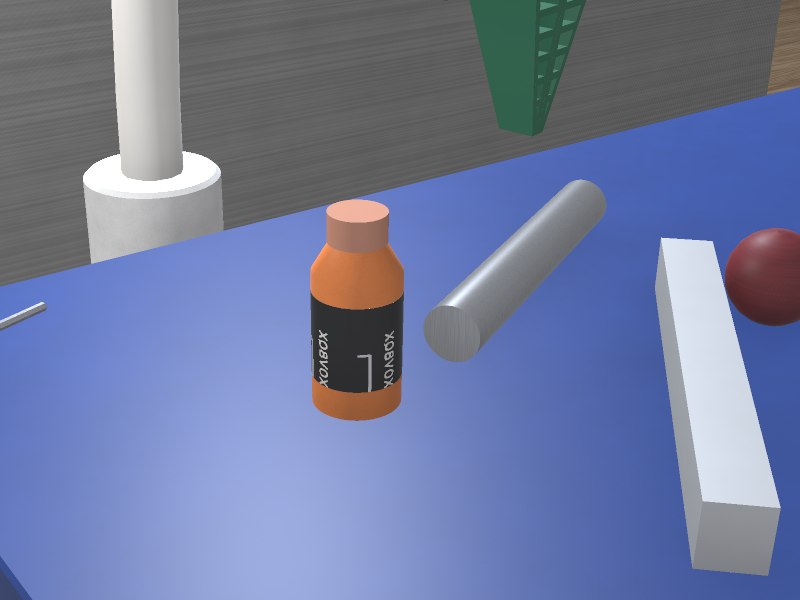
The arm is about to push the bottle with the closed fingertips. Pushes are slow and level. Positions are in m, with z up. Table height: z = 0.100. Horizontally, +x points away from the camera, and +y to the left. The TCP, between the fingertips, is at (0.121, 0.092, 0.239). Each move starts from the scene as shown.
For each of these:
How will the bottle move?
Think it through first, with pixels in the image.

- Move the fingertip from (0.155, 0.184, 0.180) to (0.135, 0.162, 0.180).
Center of mass: (357, 318)
Path: (309, 224) to (355, 242)
The push is 0.080 m up, and the edge of the base is 0.021 m past the center of mass.
Tipping takes table friction over about 0.3, and most tables have more.
Answer: It starts to tip over.

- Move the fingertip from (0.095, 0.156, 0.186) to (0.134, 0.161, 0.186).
Center of mass: (357, 318)
Path: (366, 268) to (357, 232)
The push is 0.086 m up, and the edge of the base is 0.021 m past the center of mass.
Tipping takes table friction over about 0.2, and most tables have more.
Answer: It starts to tip over.
